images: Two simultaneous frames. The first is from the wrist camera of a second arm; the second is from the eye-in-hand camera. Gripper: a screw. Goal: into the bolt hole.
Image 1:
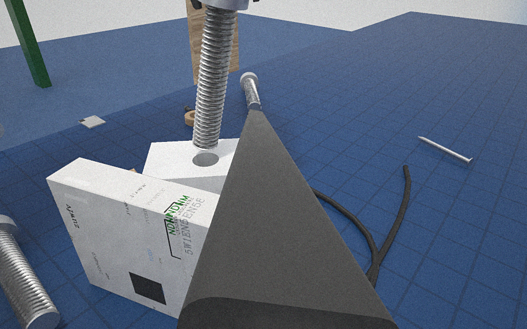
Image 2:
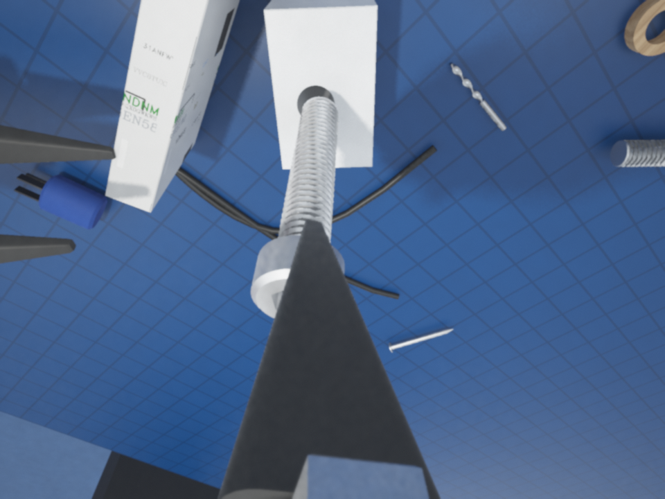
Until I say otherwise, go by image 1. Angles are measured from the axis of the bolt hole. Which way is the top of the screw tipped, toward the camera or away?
toward
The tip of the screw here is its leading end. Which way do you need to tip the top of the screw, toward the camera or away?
away
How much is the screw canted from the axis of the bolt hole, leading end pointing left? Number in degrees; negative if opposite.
10
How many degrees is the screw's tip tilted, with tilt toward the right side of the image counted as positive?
-10°
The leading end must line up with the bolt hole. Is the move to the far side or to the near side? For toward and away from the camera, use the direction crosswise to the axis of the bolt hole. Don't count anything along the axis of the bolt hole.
Near side
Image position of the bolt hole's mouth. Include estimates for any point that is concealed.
[205, 159]
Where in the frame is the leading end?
[204, 144]
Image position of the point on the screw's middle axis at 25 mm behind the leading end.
[208, 115]
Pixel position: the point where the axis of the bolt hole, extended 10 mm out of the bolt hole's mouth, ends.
[204, 148]
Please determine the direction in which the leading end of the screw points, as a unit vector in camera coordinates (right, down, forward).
[-0.20, 0.80, 0.56]
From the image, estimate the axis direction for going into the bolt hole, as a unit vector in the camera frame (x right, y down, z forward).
[-0.02, 0.84, 0.55]
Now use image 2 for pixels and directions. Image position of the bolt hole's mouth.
[315, 105]
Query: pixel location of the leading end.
[320, 113]
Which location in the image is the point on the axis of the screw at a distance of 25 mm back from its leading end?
[316, 141]
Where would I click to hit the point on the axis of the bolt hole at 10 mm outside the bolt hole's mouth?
[315, 111]
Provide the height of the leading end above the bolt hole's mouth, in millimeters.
12.2
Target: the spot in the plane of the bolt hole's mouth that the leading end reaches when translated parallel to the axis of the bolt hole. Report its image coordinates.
[320, 105]
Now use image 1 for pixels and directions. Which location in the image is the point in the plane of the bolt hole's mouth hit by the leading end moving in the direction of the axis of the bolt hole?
[206, 157]
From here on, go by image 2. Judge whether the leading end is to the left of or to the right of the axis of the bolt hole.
Right
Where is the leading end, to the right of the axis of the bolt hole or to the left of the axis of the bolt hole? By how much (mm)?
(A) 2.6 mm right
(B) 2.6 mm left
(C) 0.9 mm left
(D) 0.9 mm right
A
